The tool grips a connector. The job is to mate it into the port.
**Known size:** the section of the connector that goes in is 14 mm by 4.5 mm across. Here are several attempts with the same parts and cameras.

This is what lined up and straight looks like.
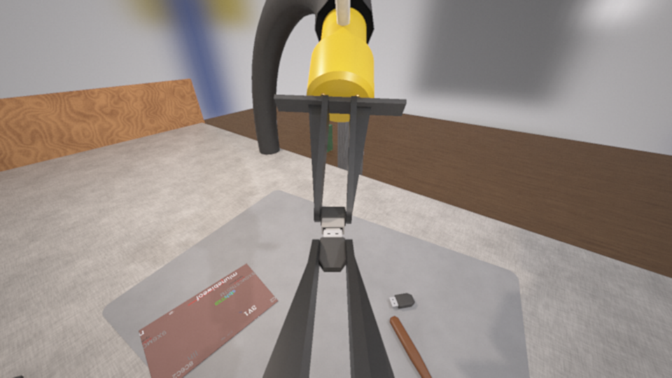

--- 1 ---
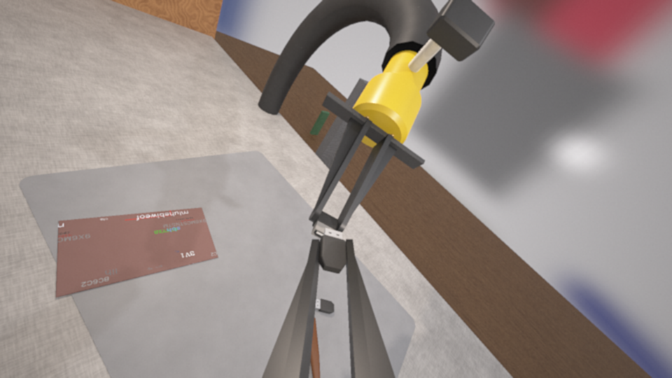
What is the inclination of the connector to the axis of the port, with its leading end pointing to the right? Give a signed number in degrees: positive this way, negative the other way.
-8
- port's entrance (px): [321, 235]

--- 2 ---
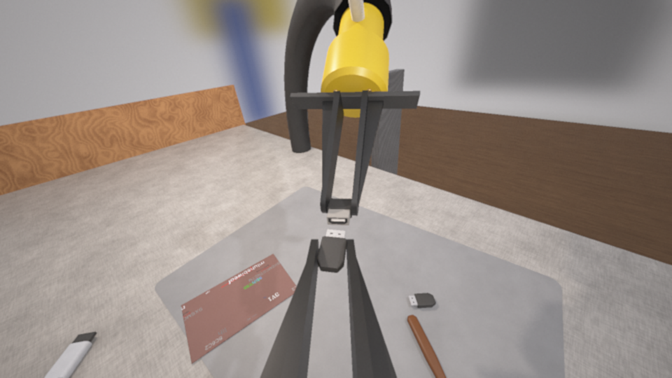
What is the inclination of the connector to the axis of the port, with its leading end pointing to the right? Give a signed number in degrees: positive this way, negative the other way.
0
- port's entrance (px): [337, 221]
